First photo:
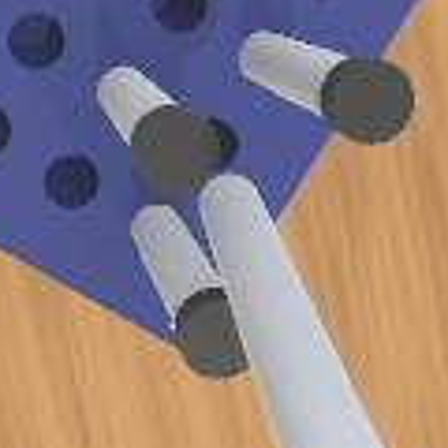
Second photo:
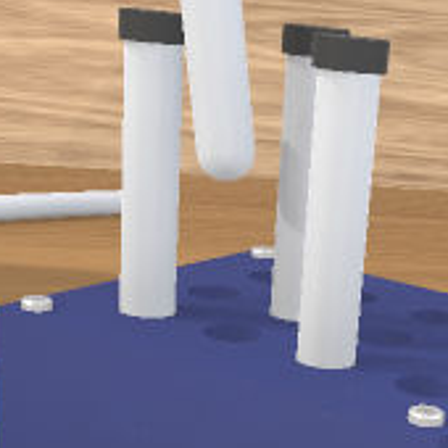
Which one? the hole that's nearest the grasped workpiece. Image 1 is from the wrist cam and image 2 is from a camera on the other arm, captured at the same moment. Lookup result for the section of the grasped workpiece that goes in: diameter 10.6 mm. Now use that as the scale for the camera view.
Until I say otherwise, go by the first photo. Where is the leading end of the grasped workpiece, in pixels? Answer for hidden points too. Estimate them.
(224, 192)
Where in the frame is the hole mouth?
(211, 145)
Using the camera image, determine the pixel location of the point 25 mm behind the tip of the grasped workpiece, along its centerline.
(251, 258)
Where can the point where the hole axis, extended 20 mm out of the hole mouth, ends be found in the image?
(235, 167)
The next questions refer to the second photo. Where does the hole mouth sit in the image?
(233, 333)
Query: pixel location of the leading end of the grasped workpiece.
(228, 180)
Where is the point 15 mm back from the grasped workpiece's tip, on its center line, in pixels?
(220, 96)
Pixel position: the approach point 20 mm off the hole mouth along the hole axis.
(238, 229)
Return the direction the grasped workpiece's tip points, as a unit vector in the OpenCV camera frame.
[0.06, 0.96, 0.28]
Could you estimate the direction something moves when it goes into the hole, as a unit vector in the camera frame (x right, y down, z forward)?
[-0.10, 0.93, 0.34]
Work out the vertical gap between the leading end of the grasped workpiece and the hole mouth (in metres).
0.0281
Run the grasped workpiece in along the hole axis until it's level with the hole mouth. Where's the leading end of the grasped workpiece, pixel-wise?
(221, 326)
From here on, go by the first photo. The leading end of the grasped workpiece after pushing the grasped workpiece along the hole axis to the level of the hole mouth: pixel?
(192, 158)
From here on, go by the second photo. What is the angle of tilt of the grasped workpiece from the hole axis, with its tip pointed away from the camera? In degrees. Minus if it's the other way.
-5
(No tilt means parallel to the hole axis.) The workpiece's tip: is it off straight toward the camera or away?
Toward, by 5°.
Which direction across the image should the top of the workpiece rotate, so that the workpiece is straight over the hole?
Right
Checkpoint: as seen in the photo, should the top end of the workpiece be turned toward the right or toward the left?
right
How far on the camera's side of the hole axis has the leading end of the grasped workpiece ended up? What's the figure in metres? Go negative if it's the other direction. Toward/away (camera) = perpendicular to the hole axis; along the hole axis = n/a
-0.0042
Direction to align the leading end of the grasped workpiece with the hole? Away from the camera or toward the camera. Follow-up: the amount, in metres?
0.0042 m toward
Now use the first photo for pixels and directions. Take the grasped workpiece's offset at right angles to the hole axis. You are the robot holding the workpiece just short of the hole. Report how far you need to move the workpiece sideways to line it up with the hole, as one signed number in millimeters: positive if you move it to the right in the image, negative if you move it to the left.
+4.0 mm
